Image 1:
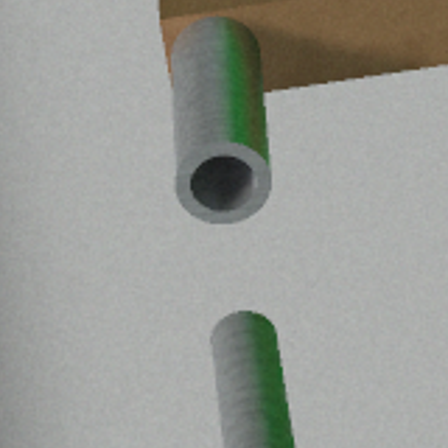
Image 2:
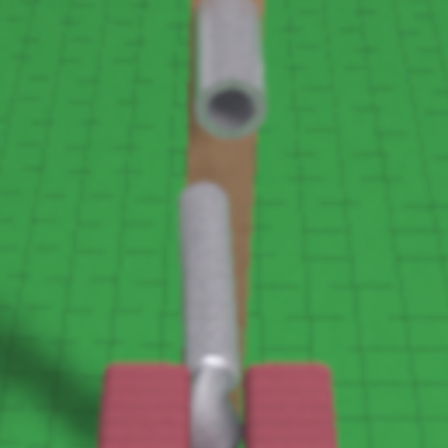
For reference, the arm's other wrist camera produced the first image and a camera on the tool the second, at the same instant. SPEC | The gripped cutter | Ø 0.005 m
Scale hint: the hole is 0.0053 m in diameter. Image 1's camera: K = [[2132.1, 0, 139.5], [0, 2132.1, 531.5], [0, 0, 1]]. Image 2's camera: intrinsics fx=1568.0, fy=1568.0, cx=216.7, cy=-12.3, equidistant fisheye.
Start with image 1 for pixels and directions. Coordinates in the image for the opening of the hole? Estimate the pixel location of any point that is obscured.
[223, 183]
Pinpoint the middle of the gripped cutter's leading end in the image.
[243, 334]
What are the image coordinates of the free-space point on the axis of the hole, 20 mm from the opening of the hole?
[231, 333]
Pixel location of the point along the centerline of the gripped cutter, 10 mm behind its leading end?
[254, 414]
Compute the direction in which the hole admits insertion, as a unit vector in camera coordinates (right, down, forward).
[0.00, -0.67, 0.74]
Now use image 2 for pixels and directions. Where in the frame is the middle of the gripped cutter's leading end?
[202, 199]
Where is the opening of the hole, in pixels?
[230, 109]
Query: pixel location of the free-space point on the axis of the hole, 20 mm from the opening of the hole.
[235, 219]
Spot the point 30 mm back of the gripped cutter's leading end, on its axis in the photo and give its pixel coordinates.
[213, 416]
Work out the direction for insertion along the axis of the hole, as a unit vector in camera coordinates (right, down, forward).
[-0.02, -0.47, 0.88]
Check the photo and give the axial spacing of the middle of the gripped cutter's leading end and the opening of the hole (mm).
16 mm
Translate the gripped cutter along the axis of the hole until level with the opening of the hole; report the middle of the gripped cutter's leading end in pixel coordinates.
[201, 112]
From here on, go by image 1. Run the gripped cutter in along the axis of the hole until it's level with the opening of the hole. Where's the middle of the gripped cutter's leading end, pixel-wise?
[235, 215]
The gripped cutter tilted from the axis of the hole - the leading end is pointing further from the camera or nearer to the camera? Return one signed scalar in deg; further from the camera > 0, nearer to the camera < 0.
2
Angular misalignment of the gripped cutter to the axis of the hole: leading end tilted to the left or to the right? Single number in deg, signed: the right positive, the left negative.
-3
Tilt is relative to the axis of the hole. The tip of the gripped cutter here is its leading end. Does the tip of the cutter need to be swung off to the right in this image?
Yes.
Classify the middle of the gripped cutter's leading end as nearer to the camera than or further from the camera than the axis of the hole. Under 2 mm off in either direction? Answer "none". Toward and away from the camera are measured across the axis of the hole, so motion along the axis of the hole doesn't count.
further
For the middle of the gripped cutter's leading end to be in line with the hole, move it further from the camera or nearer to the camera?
nearer
